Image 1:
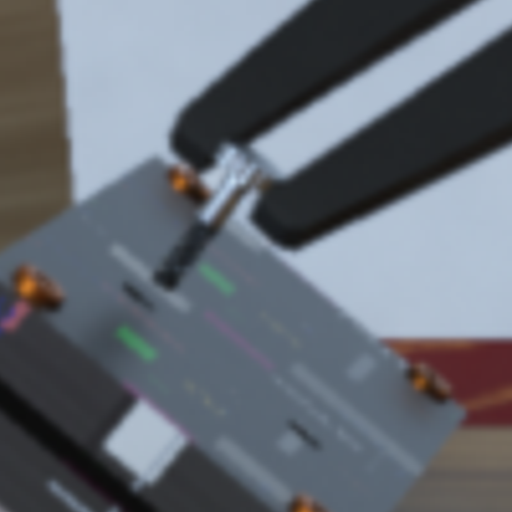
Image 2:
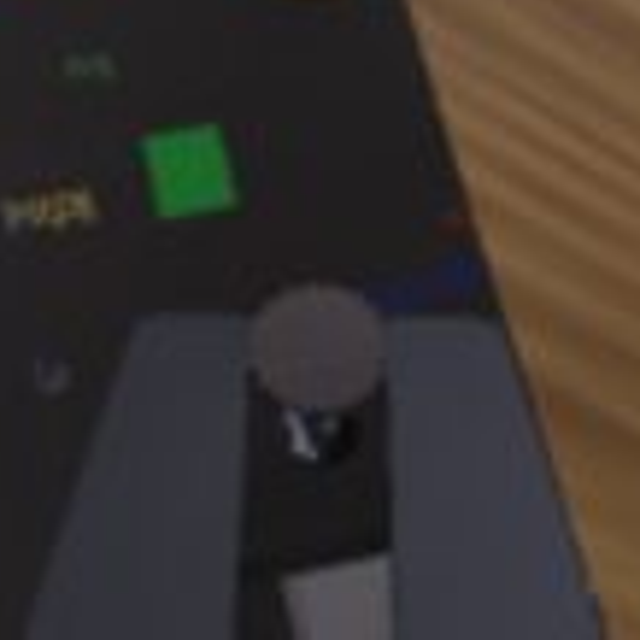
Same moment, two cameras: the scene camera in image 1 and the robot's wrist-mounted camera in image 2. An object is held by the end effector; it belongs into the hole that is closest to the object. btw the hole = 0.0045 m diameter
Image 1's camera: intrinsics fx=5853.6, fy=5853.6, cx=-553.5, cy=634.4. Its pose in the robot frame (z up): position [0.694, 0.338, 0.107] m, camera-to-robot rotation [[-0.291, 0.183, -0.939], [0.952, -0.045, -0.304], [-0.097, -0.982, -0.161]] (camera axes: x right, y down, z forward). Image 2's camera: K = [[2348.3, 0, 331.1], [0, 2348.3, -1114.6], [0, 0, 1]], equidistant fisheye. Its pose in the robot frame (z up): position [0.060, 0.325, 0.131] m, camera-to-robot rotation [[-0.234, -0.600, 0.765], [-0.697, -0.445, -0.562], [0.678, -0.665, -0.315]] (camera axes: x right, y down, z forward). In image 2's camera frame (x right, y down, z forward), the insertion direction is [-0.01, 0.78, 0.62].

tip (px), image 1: (161, 284)
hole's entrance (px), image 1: (138, 296)
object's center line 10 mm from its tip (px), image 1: (218, 208)
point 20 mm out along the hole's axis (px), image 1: (260, 149)
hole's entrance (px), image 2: (322, 431)
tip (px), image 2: (306, 433)
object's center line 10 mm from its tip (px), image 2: (314, 384)
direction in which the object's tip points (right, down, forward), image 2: [-0.05, 0.81, 0.59]
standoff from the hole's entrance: 0.2 cm
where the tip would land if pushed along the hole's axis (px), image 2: (306, 442)
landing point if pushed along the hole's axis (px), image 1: (146, 302)

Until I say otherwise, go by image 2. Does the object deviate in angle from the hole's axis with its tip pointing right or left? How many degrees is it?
left, 2°

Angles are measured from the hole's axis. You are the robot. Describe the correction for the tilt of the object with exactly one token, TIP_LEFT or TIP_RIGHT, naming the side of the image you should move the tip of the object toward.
TIP_RIGHT

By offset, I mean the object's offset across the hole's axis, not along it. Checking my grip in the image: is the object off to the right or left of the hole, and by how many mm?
Left, 1 mm

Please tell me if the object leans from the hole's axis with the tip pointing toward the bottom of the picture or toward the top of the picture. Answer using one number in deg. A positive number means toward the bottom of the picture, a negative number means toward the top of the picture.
2

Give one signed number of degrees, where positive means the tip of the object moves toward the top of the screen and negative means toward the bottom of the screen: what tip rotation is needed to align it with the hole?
2
